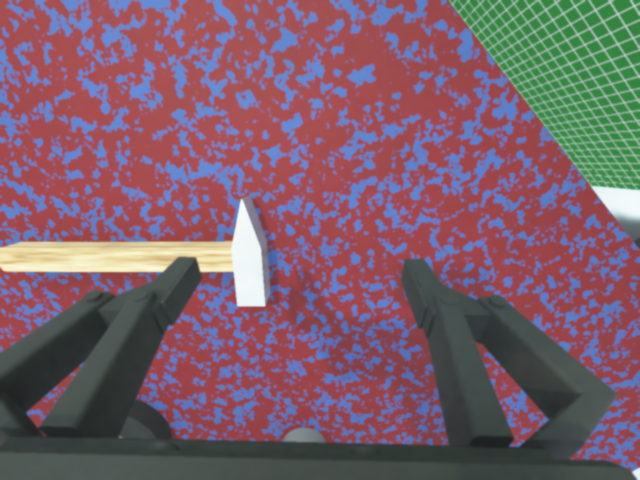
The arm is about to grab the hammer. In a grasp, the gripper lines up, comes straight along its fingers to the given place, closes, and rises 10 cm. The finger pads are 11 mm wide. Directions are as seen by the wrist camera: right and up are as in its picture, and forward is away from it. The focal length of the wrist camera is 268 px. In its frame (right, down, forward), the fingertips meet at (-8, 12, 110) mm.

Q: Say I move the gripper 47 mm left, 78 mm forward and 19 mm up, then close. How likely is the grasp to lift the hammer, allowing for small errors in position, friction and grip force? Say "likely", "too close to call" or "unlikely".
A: too close to call

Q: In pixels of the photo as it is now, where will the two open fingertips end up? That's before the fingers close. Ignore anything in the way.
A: (182, 229) and (300, 230)

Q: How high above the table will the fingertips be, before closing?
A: 22 mm

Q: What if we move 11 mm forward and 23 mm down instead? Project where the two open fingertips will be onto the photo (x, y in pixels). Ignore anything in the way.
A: (211, 316) and (394, 318)

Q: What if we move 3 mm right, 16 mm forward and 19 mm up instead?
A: (221, 224) and (398, 225)

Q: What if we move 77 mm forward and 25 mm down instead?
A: (249, 292) and (368, 294)

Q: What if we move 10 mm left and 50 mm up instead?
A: (175, 146) and (378, 147)
